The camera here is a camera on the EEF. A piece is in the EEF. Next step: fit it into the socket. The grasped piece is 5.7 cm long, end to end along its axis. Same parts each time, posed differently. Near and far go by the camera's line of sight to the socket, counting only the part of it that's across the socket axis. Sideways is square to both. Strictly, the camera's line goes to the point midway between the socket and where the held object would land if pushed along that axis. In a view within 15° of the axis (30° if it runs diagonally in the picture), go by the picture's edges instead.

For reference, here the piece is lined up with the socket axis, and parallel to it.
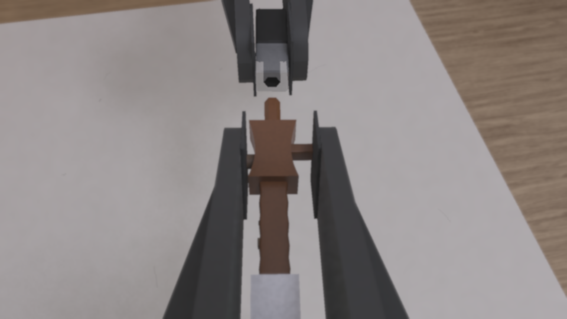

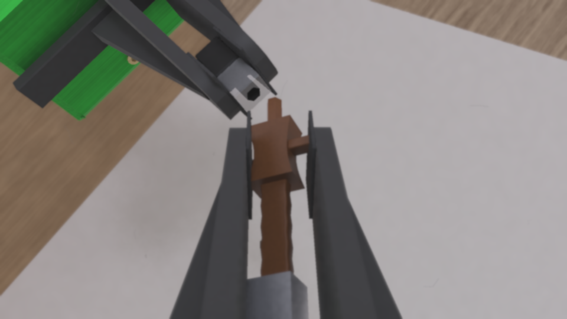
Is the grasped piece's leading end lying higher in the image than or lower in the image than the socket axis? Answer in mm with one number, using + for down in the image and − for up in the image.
-2.3
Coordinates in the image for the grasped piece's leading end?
(274,101)
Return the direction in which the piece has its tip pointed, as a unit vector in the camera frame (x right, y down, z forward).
[-0.02, -0.83, 0.56]

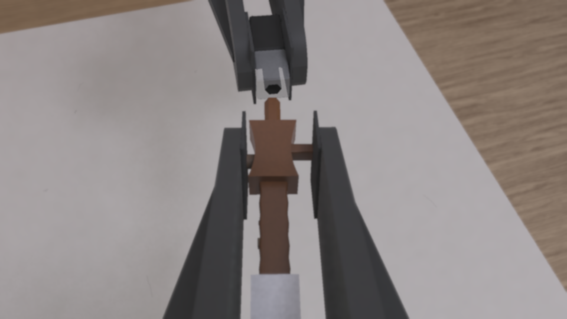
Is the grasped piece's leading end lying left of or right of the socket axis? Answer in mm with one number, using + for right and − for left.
-0.6
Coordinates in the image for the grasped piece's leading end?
(272,101)
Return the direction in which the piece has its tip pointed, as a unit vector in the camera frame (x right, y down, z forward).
[-0.02, -0.83, 0.56]

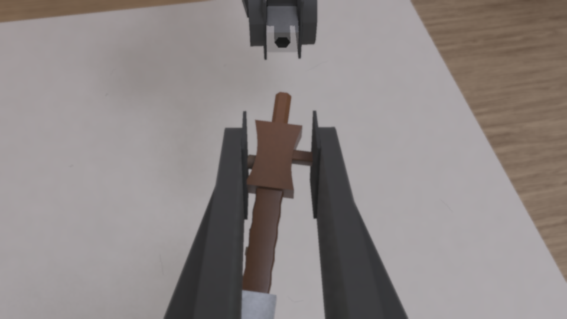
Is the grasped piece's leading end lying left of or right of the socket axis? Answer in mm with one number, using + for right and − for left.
-0.1
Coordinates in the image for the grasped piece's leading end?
(283,95)
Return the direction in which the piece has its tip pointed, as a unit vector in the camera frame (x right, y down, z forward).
[0.13, -0.94, 0.31]

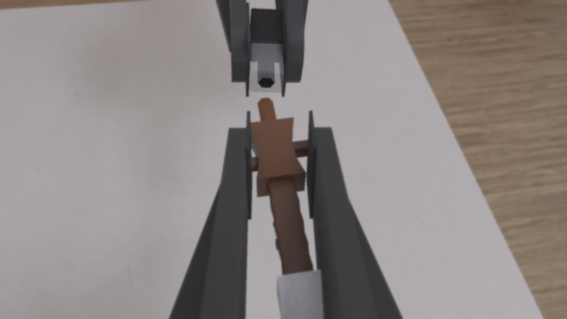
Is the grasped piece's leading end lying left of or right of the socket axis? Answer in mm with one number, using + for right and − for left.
-0.3
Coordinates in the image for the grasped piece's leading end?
(265,102)
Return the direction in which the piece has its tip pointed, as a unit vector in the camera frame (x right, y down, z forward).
[-0.17, -0.82, 0.55]

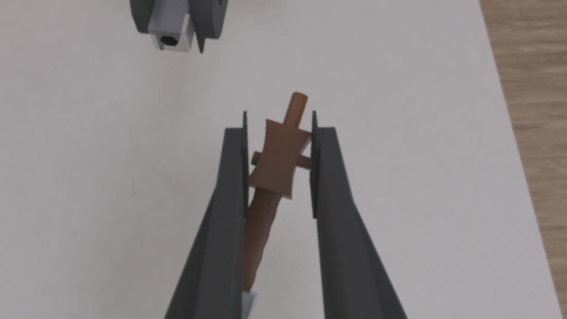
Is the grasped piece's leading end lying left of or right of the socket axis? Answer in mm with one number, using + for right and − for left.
31.9
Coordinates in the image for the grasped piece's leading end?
(300,94)
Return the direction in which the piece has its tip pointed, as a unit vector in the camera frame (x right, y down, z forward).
[0.31, -0.94, 0.14]

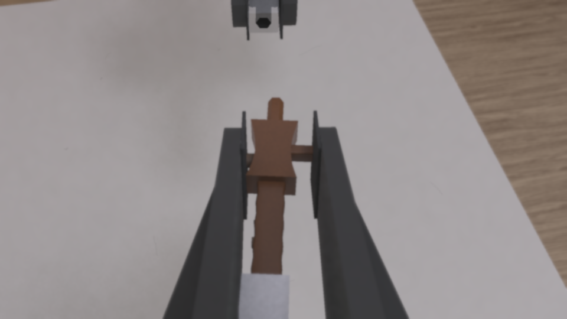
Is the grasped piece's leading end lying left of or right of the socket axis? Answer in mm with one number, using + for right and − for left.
3.0
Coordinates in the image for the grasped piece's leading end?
(276,101)
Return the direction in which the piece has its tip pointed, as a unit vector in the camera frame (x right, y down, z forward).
[0.04, -0.83, 0.56]

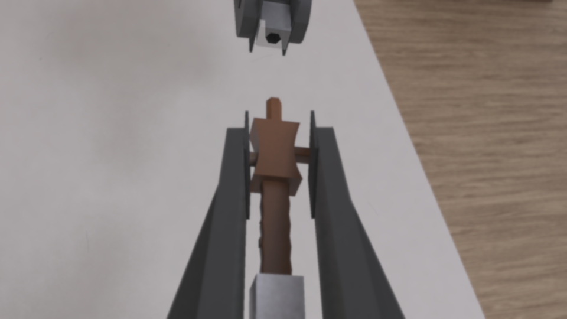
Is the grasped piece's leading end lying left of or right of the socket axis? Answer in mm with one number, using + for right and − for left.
-0.1
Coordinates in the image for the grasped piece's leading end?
(273,101)
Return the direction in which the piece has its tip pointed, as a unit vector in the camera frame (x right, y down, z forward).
[-0.02, -0.83, 0.56]
